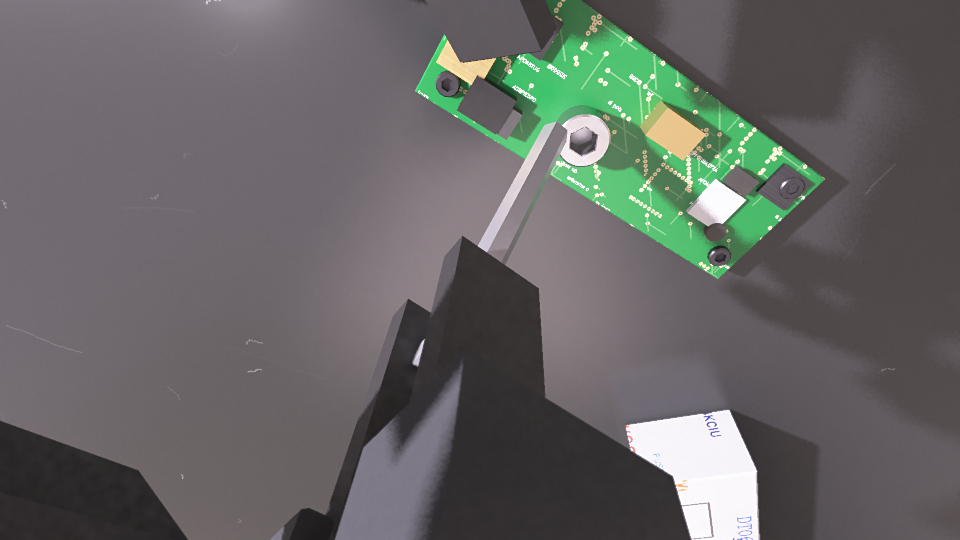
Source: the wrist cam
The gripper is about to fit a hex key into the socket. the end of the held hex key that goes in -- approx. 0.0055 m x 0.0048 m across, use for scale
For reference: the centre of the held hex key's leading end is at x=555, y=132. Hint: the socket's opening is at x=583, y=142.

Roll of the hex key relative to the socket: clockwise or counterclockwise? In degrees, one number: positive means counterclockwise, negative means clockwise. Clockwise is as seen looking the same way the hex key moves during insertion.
-1
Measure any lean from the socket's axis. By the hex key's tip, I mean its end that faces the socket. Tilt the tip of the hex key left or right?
Left
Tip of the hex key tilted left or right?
Right
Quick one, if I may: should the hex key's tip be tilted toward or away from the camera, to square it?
Away
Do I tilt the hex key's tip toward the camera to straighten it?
No.
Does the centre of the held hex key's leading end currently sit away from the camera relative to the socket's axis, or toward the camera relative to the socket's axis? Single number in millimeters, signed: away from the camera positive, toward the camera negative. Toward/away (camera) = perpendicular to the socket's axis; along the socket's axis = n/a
-5.6
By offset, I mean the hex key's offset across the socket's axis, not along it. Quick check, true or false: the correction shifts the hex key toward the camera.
False
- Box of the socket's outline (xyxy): [569, 128, 597, 155]
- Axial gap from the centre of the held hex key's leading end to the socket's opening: 5.5 mm
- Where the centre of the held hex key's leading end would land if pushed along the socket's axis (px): x=554, y=124
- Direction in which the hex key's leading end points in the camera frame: [0.39, -0.74, 0.55]
